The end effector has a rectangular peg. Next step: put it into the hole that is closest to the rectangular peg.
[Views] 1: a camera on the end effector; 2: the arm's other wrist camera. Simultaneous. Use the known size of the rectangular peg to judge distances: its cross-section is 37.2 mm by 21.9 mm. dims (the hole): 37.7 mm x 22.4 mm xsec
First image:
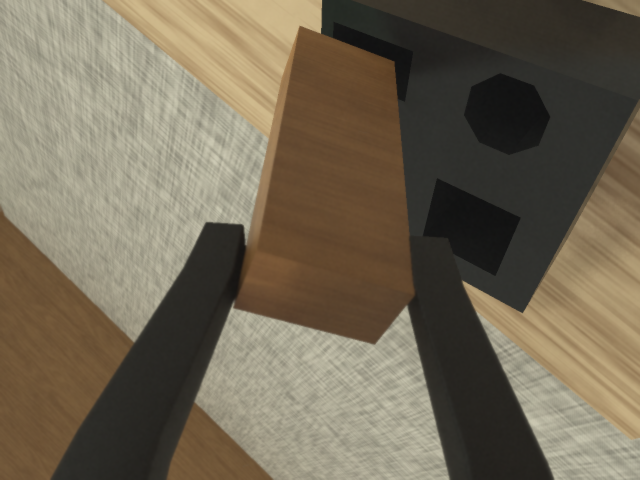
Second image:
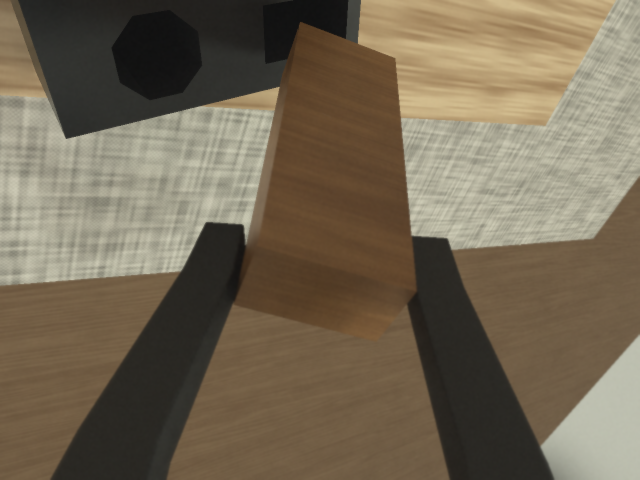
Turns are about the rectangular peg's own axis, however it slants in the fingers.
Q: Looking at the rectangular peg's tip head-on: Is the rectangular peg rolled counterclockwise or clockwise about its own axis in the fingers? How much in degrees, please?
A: counterclockwise, 17.7°
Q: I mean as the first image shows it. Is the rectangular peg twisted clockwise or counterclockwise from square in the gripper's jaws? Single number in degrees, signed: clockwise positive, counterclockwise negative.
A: 17.7
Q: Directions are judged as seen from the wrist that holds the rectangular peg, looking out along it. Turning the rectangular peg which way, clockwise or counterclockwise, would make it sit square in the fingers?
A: counterclockwise
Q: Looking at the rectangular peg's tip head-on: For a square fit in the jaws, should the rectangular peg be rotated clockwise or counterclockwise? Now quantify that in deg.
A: clockwise, 17.7°
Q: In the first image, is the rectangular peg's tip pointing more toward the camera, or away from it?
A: away
